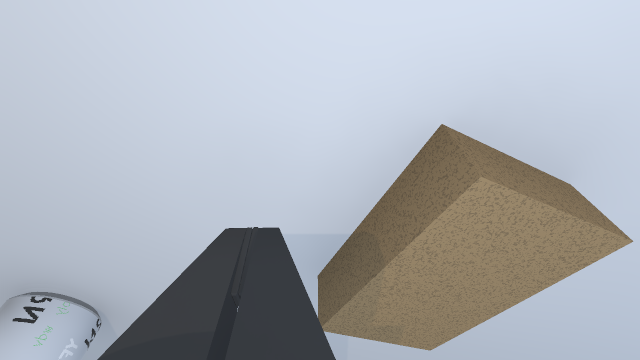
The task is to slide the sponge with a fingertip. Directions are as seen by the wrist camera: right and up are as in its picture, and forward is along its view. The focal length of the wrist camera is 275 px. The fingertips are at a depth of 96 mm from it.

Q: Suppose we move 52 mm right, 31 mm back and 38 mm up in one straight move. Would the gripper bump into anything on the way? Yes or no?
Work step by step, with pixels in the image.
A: Path of the gripper's tip: (254, 233) to (440, 97)
Height above the table: 25 mm to 25 mm
Nothing is in the way.
Answer: No

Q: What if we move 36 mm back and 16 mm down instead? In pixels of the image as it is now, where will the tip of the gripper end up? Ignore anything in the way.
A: (216, 337)

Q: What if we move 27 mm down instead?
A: (254, 311)

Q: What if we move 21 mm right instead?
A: (314, 233)
